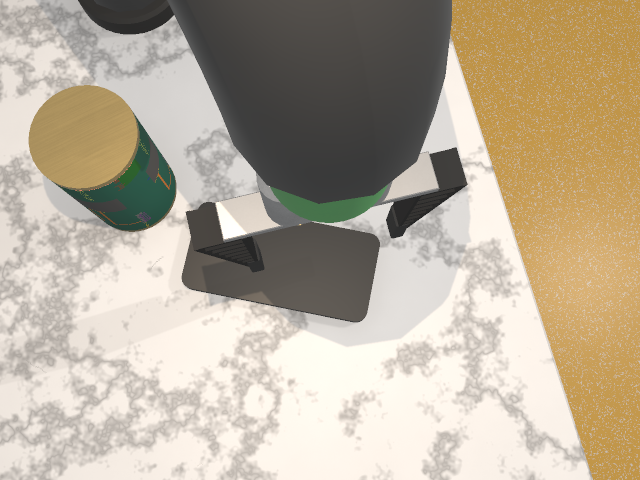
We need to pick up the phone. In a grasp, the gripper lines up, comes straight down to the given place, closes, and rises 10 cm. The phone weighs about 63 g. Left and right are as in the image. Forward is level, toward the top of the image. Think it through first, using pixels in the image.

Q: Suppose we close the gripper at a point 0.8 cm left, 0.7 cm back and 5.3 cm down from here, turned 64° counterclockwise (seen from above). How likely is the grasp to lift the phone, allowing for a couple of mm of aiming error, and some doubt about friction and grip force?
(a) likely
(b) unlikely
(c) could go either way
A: Open fingertips: (301, 324) and (326, 210)
Their height above the table: 0.3 cm
Way in: clear.
The fingers overlap it by 0.5 cm from their tips.
Width at the pads: 6.6 cm
Once gripped, the pads press on it head-on.
Weight: about 63 g
Center of mass: (281, 261), 2.5 cm horizontally from the middle of where it's gripped
The pads can hold that.
Answer: a
